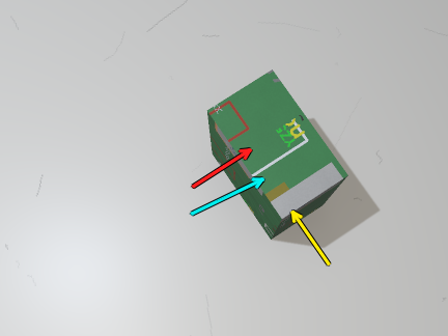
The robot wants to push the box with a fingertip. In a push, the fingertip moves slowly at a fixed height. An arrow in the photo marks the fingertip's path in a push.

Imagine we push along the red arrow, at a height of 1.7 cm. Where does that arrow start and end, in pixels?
From (193, 186) to (249, 150)

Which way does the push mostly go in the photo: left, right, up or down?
right

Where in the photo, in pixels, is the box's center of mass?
(271, 163)

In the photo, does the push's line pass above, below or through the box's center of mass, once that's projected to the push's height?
Above it

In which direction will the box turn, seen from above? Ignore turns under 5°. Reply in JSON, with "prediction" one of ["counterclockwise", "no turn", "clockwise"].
{"prediction": "clockwise"}
